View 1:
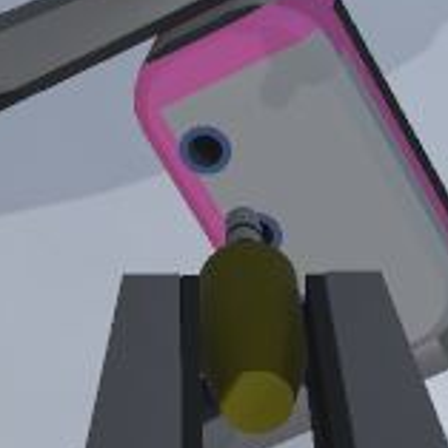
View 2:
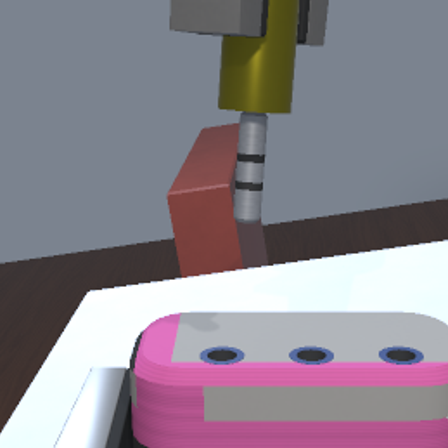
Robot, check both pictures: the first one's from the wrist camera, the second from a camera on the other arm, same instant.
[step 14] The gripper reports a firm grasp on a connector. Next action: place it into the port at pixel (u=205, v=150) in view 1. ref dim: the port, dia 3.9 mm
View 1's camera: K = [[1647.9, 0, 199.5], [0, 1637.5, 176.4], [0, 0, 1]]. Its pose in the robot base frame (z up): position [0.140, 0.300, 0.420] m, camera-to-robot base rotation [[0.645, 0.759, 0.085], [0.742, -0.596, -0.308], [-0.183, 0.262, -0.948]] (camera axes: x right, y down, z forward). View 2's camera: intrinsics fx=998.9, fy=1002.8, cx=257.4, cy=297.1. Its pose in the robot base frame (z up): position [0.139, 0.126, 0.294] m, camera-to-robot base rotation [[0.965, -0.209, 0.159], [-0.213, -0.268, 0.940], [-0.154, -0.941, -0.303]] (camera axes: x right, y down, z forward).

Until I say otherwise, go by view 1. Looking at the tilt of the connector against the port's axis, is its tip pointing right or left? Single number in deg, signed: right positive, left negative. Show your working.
Tip at (242, 220)
30 mm back along its center line: (254, 374)
If it were straight, that would be at (200, 373)
The difference has a component of 52.0 px right
At about 11.97 px/mm, that's 52.0 / 11.97 = 4.3 mm
Its rear end leans asin(4.3 / 30) = 8° that way, so its tip points left
So: -8

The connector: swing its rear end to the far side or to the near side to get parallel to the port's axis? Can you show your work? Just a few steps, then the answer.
Tip at (242, 220)
30 mm back along its center line: (254, 374)
If it were straight, that would be at (200, 373)
The difference has a component of 13.3 px to the near side
At about 10.19 px/mm, that's 13.3 / 10.19 = 1.3 mm
Its rear end leans asin(1.3 / 30) = 2° that way, so its tip points to the far side
So: Far side
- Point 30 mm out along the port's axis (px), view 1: (161, 276)
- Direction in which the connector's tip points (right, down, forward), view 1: [-0.01, -0.41, 0.91]
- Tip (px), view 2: (246, 221)
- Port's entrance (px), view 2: (222, 355)
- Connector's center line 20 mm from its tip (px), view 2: (257, 62)
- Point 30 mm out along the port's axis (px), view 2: (219, 123)
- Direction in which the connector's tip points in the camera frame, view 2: [-0.07, 0.97, 0.21]
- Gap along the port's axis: 16.5 mm
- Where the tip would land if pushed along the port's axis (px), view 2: (247, 340)
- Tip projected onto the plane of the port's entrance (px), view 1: (259, 155)
